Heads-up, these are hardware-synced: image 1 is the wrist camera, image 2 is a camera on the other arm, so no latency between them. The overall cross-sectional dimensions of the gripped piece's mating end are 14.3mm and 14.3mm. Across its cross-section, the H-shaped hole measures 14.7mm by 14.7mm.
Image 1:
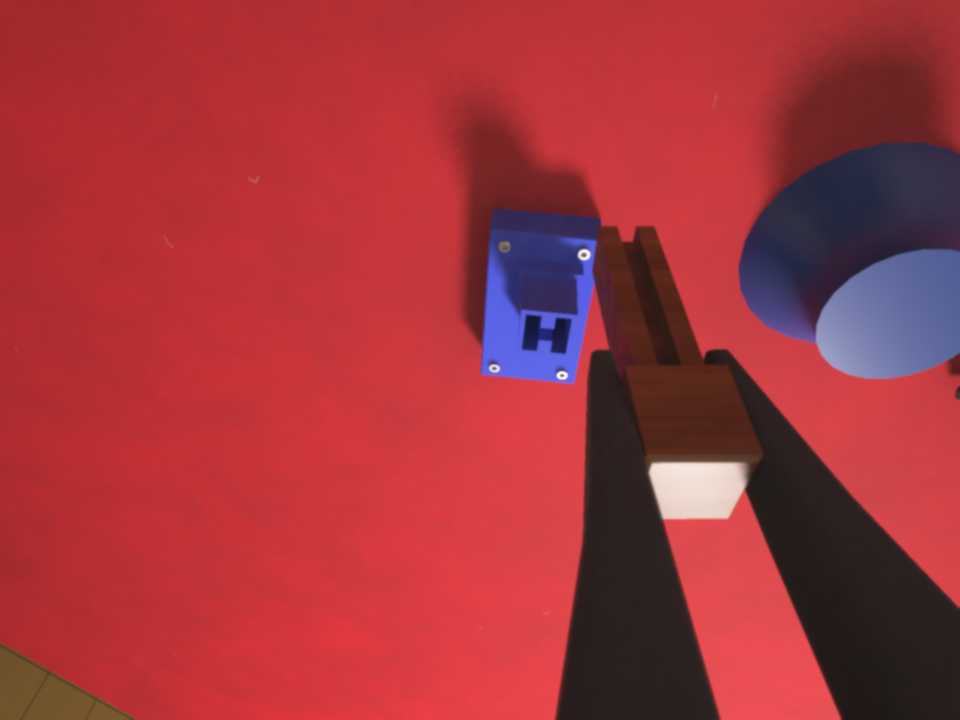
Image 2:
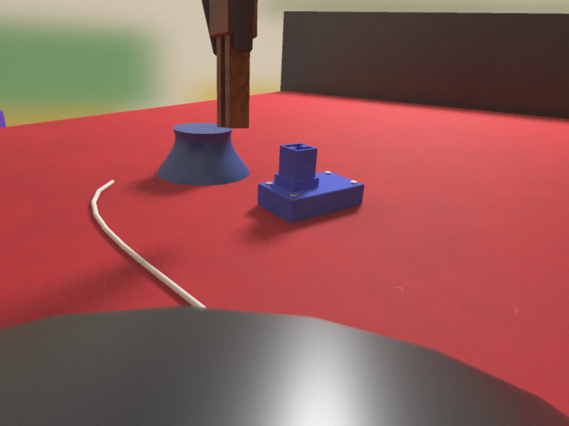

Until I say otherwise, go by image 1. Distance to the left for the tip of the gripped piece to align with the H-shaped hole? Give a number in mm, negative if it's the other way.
22.7
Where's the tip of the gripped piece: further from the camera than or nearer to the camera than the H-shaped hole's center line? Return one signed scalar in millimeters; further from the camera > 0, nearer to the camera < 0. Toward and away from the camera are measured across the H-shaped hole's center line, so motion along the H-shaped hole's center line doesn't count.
-37.7
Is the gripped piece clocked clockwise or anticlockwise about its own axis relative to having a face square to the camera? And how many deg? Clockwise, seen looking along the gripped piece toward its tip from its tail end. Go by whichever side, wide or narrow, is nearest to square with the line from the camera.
22° clockwise
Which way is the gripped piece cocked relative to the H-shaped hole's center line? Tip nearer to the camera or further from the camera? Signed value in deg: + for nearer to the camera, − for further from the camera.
5
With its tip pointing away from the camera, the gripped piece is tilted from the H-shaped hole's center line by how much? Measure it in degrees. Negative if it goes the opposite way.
-5
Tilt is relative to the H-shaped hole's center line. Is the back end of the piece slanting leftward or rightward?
It slants rightward.
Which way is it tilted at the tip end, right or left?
left
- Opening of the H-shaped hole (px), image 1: (546, 334)
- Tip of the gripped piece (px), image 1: (622, 249)
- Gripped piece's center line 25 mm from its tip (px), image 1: (639, 310)
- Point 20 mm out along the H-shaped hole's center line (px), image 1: (544, 375)
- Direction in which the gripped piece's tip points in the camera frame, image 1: [-0.01, -0.71, 0.71]
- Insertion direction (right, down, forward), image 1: [0.10, -0.65, 0.75]
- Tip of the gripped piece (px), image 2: (232, 127)
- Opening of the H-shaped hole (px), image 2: (298, 146)
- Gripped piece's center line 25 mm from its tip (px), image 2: (233, 85)
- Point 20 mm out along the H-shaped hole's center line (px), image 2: (300, 116)
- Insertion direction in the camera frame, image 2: [-0.05, 0.92, 0.38]
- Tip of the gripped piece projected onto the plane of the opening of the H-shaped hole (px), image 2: (232, 147)
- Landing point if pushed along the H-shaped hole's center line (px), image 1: (618, 225)
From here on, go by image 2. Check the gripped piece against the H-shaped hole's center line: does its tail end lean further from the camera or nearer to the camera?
Further
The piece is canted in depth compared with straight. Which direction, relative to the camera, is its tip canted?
Toward the camera
